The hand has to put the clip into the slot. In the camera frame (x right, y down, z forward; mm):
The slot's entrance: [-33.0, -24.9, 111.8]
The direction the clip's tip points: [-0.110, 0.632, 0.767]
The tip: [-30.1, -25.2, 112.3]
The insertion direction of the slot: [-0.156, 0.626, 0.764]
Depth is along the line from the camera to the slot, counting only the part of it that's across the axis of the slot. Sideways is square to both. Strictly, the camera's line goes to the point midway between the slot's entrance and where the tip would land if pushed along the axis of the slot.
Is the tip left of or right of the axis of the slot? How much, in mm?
right, 2.9 mm

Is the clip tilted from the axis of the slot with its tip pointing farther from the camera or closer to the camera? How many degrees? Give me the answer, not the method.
closer, 1°

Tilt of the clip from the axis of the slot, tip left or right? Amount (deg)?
right, 3°
